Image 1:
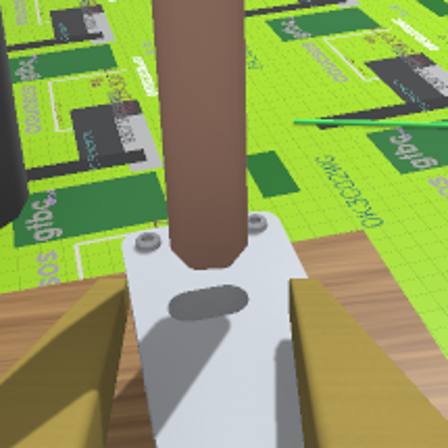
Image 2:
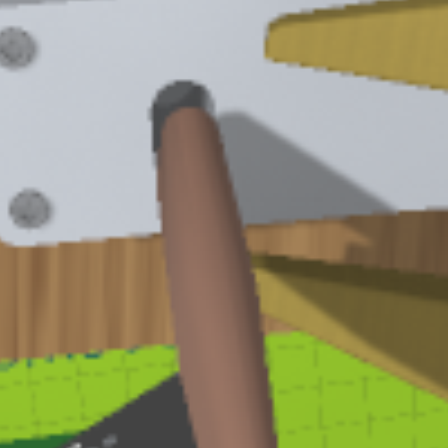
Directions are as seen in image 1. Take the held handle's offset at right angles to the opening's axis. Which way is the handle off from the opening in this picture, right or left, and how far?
Right, 1 mm
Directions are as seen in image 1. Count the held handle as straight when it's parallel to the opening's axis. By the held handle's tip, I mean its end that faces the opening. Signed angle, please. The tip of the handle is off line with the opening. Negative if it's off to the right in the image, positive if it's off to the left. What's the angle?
2°
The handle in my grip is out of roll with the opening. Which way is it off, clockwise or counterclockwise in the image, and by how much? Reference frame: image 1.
Clockwise, by 10°.
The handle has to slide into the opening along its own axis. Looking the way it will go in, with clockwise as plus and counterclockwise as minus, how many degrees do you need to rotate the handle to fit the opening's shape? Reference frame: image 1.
-10°
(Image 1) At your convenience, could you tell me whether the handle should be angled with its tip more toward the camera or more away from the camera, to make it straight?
Away
